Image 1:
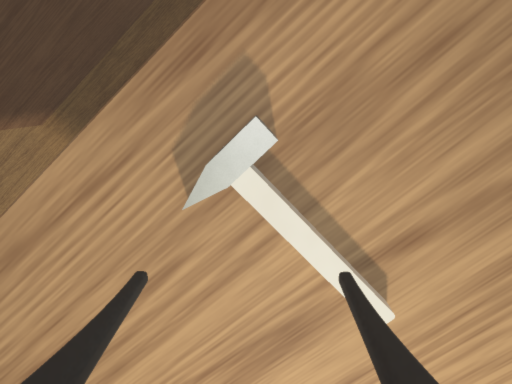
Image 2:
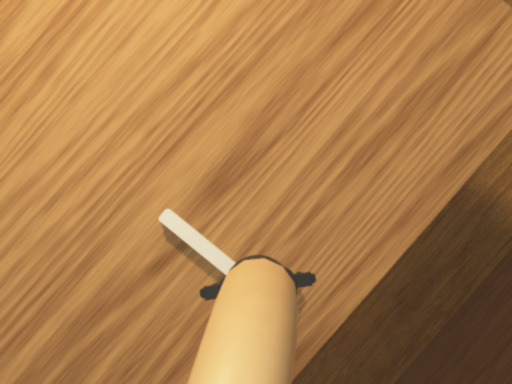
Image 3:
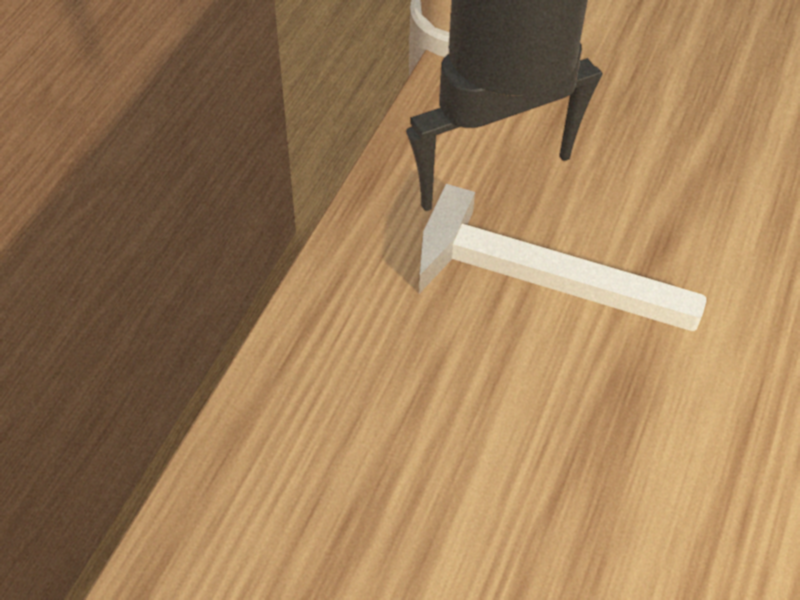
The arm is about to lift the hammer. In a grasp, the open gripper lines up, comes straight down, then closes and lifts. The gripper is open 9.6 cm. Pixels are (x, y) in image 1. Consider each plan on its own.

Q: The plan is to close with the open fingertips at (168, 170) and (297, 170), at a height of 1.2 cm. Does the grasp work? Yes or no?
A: Yes

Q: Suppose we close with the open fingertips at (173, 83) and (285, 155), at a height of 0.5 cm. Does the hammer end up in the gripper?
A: Yes
